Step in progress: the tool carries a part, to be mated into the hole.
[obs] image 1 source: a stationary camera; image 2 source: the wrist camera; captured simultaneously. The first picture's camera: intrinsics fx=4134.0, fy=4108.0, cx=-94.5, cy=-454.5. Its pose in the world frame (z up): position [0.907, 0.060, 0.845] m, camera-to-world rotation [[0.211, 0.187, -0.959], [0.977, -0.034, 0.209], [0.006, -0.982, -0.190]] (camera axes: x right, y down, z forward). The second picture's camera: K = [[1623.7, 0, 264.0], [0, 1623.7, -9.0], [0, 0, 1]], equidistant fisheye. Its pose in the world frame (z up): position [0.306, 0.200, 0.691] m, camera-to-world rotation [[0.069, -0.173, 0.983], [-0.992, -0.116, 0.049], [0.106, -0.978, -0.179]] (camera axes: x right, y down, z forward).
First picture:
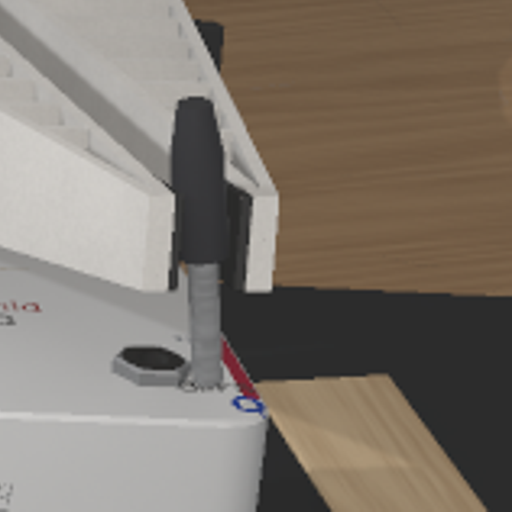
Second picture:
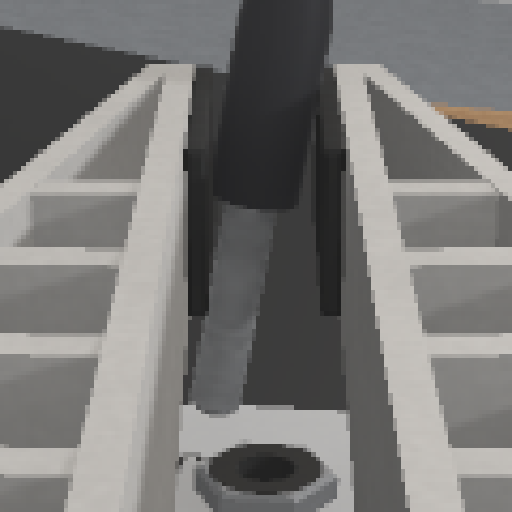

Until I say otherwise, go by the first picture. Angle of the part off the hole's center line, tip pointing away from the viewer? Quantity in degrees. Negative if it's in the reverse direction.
3
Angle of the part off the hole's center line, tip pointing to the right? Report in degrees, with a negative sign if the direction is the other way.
9
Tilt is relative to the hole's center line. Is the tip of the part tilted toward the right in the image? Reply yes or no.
yes
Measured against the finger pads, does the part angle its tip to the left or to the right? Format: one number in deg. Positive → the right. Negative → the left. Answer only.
10
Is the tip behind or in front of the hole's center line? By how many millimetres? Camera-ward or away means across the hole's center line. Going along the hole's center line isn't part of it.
7.5 mm in front
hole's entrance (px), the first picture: [152, 358]
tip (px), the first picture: [208, 384]
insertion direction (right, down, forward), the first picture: [-0.11, 0.98, 0.17]
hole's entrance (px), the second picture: [265, 468]
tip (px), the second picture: [213, 408]
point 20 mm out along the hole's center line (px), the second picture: [267, 209]
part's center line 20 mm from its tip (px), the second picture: [257, 170]
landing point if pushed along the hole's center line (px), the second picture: [213, 412]
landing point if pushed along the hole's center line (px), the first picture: [207, 387]
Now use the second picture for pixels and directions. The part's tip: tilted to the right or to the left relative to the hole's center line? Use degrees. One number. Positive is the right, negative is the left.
-10
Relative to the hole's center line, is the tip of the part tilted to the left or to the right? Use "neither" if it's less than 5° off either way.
left
